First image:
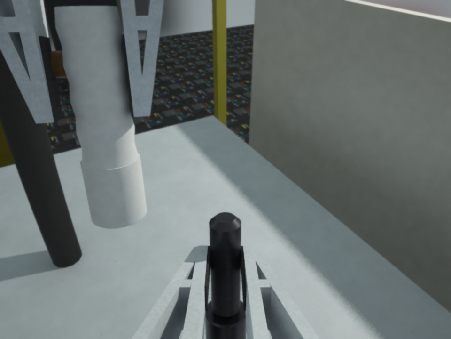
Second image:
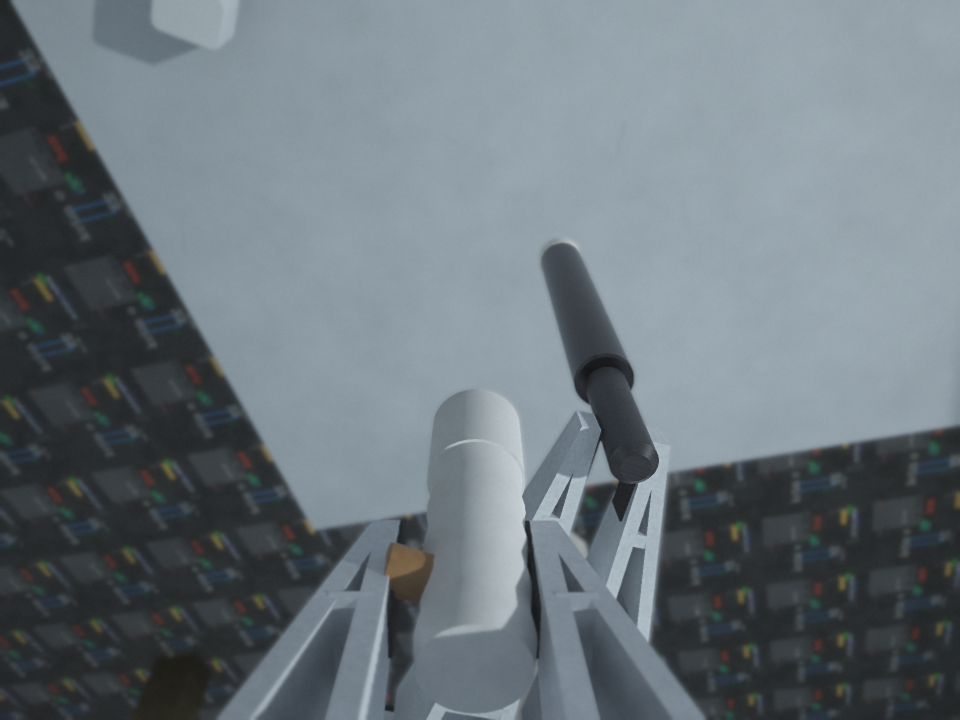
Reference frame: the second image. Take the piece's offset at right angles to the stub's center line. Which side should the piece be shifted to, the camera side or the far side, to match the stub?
The far side, 15.1 mm.
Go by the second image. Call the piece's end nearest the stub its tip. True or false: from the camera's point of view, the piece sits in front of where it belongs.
True
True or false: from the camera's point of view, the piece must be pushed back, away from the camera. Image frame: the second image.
True
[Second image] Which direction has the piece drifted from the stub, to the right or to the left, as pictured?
It has drifted to the left.
